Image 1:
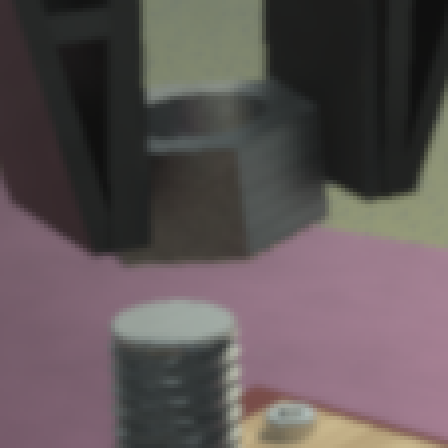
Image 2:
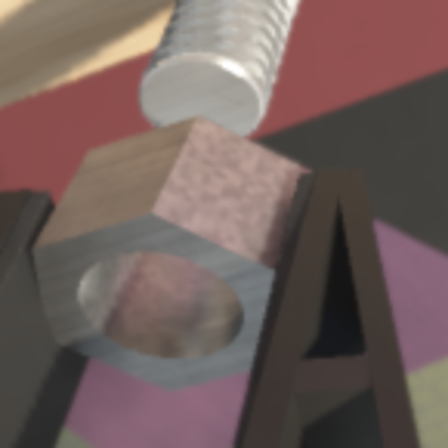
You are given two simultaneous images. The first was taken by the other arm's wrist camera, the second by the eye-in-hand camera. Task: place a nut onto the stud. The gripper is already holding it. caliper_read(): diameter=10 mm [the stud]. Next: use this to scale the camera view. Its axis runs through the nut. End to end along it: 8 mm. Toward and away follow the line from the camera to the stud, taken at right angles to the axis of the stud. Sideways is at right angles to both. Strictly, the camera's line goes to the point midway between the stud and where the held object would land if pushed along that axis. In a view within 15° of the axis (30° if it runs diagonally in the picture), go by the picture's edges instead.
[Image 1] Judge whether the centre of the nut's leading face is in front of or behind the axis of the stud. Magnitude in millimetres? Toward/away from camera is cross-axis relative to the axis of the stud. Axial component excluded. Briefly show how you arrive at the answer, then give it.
Image 1: leading end at (207, 225), stud at (172, 321)
Image 2: leading end at (207, 203), stud at (201, 104)
Let g be the gap along the axis, d the offset away from image 1's camera, and s the offset to the right in image 1
s ≈ 2.9 mm
In image 1 it looks 6.8 mm out along the axis: 0.94 g + 0.34 d = 6.8
In image 2 it looks 6.4 mm out along the axis: 0.73 g - 0.68 d + 0.01 s = 6.4
Solving: g = 7.7 mm, d = -1.2 mm
Answer: In front, 1.2 mm

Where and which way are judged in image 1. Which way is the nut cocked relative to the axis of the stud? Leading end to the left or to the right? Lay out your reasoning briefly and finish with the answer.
Leading end at (207, 225)
10 mm back along its center line: (191, 94)
If it were straight, that would be at (201, 92)
The difference has a component of 11.0 px to the left
At about 13.71 px/mm, that's 11.0 / 13.71 = 0.8 mm
Its rear end leans asin(0.8 / 10) = 5° that way, so its leading end points to the right
Answer: Right
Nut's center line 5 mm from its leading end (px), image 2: (181, 262)
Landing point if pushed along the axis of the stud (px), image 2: (232, 124)
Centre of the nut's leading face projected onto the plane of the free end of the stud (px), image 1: (211, 325)
